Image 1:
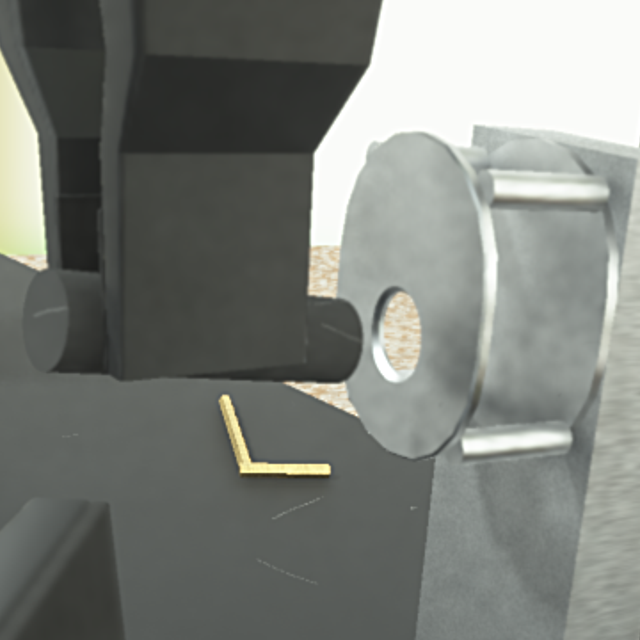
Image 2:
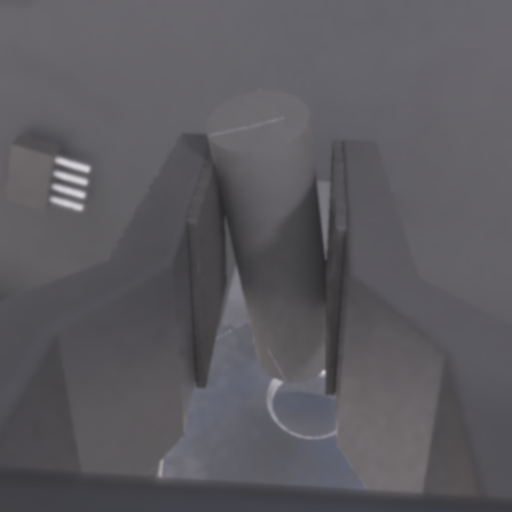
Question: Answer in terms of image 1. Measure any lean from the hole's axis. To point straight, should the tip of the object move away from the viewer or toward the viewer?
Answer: toward
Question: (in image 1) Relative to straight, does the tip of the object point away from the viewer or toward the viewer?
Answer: away
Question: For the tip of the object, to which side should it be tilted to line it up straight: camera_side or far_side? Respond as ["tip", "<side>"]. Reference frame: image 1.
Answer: ["tip", "camera_side"]
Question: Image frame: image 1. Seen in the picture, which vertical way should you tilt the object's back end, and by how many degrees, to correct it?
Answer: Down, 5°
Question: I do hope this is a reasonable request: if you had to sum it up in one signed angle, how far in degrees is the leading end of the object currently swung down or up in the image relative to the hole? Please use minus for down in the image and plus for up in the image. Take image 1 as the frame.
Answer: -5°
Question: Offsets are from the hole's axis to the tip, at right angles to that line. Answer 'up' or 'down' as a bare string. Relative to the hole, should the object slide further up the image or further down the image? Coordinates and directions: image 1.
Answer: up
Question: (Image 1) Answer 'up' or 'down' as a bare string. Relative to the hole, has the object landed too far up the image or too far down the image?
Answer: down
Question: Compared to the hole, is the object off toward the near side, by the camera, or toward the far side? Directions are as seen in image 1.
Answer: Toward the near side, 2.8 mm.
